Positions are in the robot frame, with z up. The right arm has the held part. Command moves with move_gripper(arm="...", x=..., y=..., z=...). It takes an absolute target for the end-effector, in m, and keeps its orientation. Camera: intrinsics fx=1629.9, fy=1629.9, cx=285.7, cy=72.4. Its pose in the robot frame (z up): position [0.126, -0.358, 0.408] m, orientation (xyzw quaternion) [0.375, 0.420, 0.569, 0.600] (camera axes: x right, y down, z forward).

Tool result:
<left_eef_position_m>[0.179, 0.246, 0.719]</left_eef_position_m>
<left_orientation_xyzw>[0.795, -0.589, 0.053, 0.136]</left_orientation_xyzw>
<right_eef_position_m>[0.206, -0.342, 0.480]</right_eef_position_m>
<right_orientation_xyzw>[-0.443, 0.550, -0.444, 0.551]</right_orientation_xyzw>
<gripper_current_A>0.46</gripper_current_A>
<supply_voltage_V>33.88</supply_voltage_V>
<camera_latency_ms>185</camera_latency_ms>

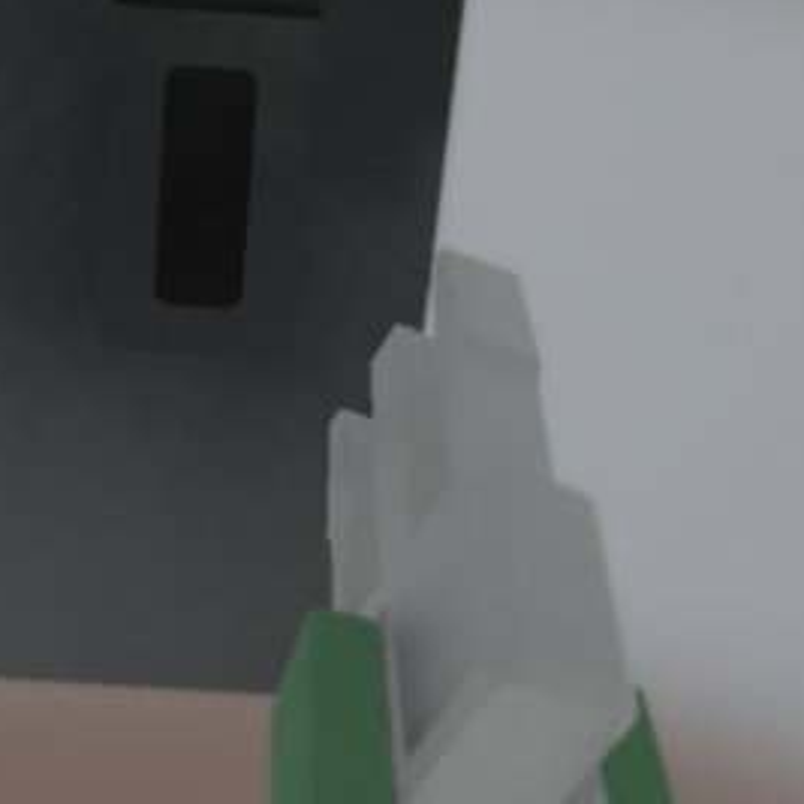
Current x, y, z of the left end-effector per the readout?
[0.179, 0.246, 0.719]

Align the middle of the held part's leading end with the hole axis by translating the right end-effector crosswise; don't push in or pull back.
move_gripper(arm="right", x=0.206, y=-0.360, z=0.477)

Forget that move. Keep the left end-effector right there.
move_gripper(arm="left", x=0.179, y=0.246, z=0.719)
